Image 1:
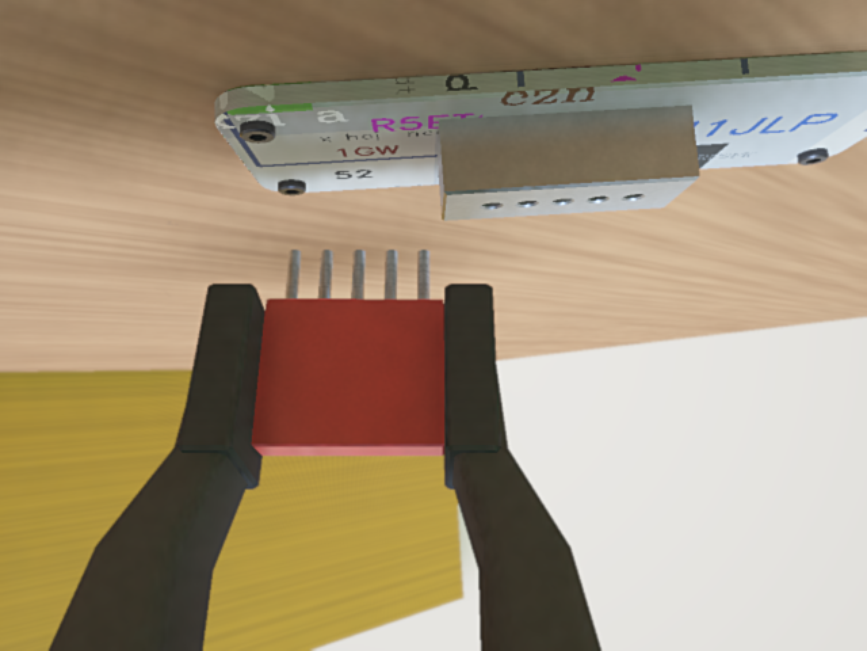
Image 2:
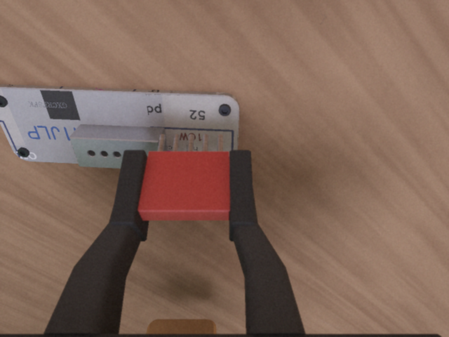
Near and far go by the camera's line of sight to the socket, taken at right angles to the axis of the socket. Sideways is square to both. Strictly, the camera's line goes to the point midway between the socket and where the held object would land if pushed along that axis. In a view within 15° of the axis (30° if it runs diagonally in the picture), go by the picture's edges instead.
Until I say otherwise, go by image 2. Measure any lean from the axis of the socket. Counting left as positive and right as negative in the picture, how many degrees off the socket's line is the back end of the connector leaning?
-11°

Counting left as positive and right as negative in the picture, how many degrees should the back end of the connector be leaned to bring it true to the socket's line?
11°

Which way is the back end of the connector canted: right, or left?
It's canted right.

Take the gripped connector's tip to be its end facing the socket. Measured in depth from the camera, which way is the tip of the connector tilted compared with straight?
Toward the camera

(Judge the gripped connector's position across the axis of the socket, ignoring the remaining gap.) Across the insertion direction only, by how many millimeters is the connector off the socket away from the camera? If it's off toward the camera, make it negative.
-24 mm

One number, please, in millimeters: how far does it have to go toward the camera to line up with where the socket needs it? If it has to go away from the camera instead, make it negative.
-24 mm

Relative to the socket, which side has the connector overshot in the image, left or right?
Right
